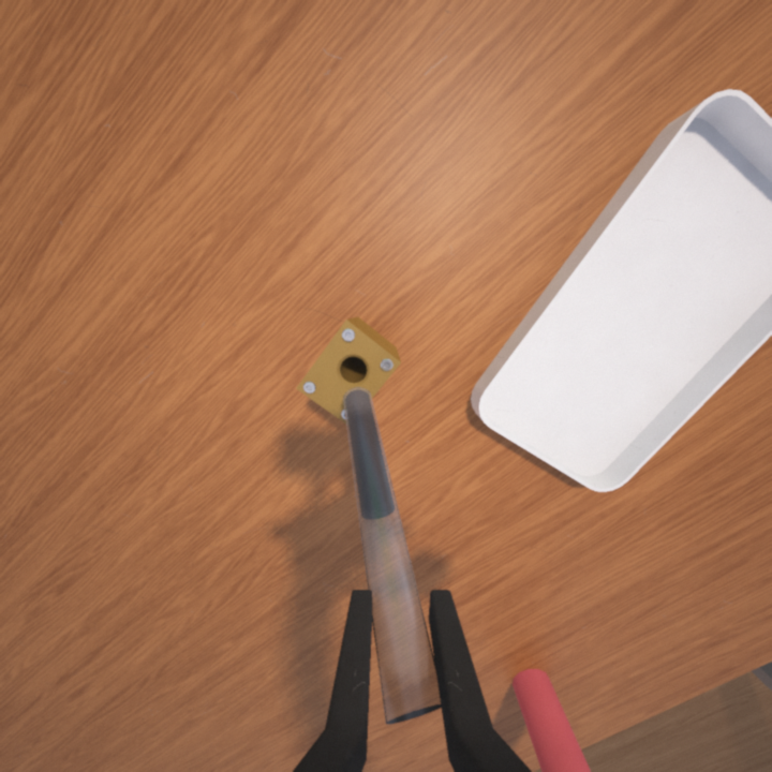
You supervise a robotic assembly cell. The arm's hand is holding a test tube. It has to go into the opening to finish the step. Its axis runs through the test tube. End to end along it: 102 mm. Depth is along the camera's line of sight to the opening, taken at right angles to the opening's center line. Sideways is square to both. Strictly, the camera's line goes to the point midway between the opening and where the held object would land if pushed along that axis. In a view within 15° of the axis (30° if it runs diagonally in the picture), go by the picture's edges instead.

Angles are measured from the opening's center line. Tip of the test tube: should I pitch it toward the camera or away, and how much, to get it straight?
Away, 21°
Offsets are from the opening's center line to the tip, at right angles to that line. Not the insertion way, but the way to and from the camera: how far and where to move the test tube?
7.8 mm closer to the camera
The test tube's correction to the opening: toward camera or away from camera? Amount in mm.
Toward camera, 7.8 mm.
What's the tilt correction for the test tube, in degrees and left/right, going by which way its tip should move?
21° right
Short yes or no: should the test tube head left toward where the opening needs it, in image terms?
Yes
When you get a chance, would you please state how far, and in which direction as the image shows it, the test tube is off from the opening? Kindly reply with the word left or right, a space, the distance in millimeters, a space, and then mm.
right 6.8 mm
